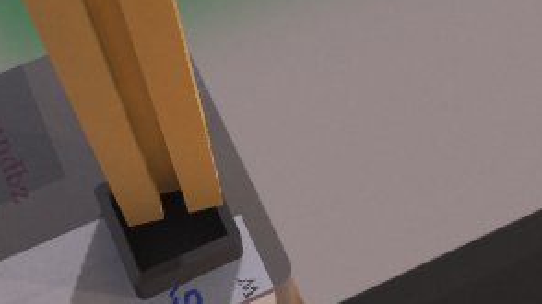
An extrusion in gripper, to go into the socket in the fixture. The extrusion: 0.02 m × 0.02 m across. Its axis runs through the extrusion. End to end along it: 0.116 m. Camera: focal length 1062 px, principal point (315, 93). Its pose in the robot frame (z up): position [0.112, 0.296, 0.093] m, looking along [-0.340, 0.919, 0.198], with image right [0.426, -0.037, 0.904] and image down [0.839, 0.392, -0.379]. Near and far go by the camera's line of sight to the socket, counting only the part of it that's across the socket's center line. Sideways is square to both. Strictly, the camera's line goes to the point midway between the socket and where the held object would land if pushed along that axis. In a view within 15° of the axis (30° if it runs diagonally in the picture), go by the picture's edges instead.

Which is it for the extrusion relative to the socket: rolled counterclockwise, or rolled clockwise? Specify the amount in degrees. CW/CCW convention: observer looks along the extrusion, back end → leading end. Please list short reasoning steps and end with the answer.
Across its leading end, its midline runs from (121, 183) to (214, 162)
Matched to the socket, that would run from (124, 192) to (211, 154)
So it's rolled about 11° clockwise
So: 11° clockwise
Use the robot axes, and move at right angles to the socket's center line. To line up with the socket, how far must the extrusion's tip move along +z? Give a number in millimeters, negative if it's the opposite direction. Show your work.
Move right ≈ -2.9 mm, along [0.09, -0.01, 1.00]
Move to the far side ≈ -3.6 mm, along [-0.99, 0.09, 0.09]
z: -2.9 × 1.0 + -3.6 × 0.09 = -3.2 mm
So: -3.2
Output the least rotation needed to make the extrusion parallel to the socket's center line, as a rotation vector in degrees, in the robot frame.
[-1, 0, 2]
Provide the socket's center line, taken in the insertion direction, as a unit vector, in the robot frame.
[0.09, 1.00, 0.00]
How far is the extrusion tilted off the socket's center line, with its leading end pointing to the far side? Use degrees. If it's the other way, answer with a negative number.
-2
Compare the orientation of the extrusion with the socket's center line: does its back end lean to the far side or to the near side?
far side
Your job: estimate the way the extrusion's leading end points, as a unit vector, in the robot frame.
[0.12, 0.99, 0.01]
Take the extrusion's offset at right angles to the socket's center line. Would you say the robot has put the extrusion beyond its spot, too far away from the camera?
Yes
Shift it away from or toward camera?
Toward
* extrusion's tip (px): (168, 173)
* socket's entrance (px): (166, 213)
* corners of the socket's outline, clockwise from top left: (106, 192), (192, 156), (228, 234), (139, 273)
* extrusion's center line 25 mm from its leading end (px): (149, 118)
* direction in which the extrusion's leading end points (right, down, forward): [0.02, 0.49, 0.87]
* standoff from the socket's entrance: 12.0 mm
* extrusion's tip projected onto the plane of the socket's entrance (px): (174, 194)
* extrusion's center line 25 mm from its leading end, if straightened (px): (152, 121)
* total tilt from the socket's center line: 2°
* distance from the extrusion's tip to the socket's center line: 4.6 mm
